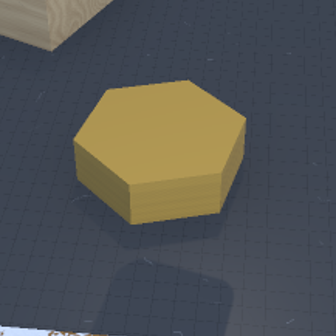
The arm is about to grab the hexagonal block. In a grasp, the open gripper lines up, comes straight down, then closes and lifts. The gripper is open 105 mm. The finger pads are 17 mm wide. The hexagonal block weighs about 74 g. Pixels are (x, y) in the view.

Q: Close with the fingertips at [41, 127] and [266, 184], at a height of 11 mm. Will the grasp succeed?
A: Yes
